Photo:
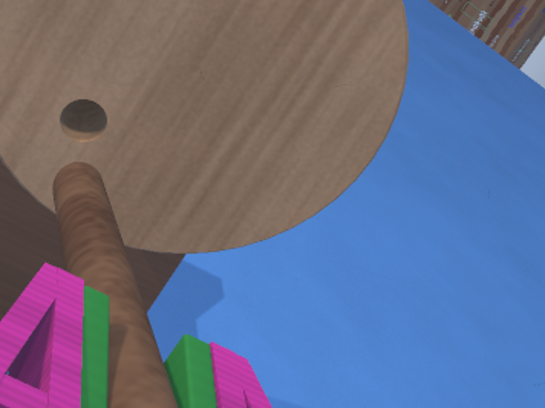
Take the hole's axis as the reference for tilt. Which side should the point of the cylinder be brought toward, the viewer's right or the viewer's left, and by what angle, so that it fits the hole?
The viewer's right, 5.7°
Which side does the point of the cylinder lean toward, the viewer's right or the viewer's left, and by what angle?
The viewer's left, 5.7°
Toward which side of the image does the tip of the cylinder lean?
Left
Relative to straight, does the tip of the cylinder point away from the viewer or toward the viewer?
away
